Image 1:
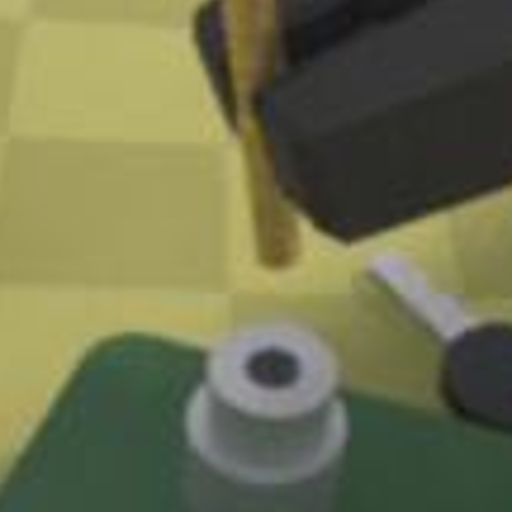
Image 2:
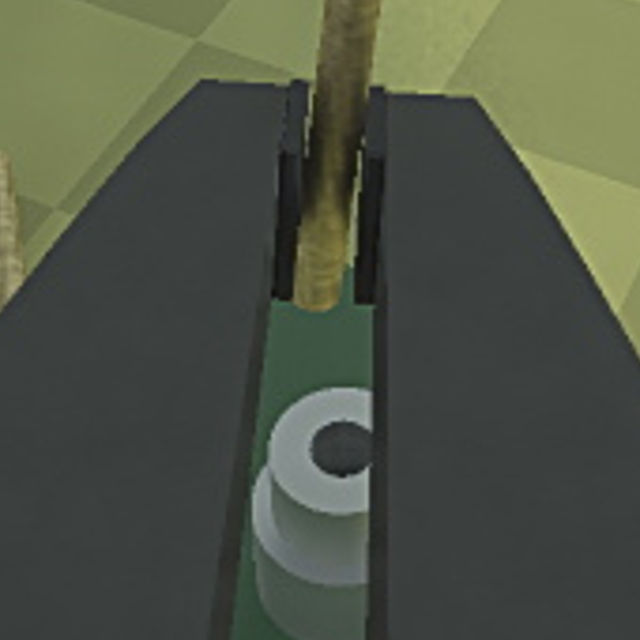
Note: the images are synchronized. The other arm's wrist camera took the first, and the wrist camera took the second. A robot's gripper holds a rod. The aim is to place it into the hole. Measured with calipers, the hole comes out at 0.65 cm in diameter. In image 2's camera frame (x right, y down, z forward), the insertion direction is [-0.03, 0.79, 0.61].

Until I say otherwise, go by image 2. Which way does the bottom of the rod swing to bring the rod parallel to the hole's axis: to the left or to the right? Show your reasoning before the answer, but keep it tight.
Bottom at (314, 293)
30 mm back along its center line: (350, 24)
If it were straight, that would be at (307, 52)
The difference has a component of 43.0 px to the right
At about 12.07 px/mm, that's 43.0 / 12.07 = 3.6 mm
Its top leans asin(3.6 / 30) = 7° that way, so its bottom points to the left
Answer: Right
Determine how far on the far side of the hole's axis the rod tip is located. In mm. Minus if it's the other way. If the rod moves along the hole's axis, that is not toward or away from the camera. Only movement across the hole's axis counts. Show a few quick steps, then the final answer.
Image 2: bottom at (314, 293), hole at (343, 448)
Image 1: bottom at (279, 256), hole at (273, 367)
Let g be the gap along the axis, d the offset away from image 2's camera, and s the offset to the right in image 2
s ≈ -2.4 mm
In image 2 it looks 13.8 mm out along the axis: 0.58 g + 0.81 d + 0.01 s = 13.8
In image 1 it looks 11.3 mm out along the axis: 0.69 g - 0.42 d + 0.59 s = 11.3
Solving: g = 20.1 mm, d = 2.7 mm
Answer: 2.7
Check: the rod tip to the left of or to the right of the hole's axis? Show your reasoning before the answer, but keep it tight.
Bottom at (314, 293), hole at (343, 448)
Gap along the axis ≈ 20.0 mm
Pushed straight in, it lands at (318, 426)
Its miss has a component of 24.0 px to the left
Scale that way ≈ 10.19 px/mm
Offset = 24.0 / 10.19 = 2.4 mm
Answer: Left
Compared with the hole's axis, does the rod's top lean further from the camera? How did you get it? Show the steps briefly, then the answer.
Bottom at (314, 293)
30 mm back along its center line: (350, 24)
If it were straight, that would be at (307, 52)
The difference has a component of 31.8 px further from the camera
At about 8.1 px/mm, that's 31.8 / 8.1 = 3.9 mm
Its top leans asin(3.9 / 30) = 7° that way, so its bottom points nearer to the camera
Answer: Yes
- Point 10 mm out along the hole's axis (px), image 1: (281, 304)
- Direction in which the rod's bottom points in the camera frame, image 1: [0.02, 0.78, 0.62]
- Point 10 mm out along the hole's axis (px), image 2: (342, 384)
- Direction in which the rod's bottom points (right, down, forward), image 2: [-0.14, 0.86, 0.49]
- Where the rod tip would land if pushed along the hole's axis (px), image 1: (263, 389)
